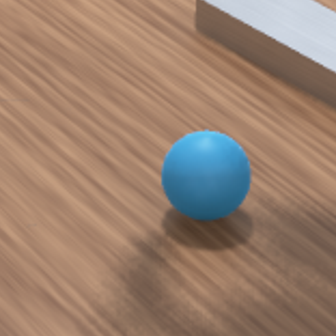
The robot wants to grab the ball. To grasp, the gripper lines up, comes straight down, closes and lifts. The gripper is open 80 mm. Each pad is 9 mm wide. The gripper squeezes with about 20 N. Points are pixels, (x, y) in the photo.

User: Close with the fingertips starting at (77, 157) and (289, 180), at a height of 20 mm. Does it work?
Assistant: Yes.
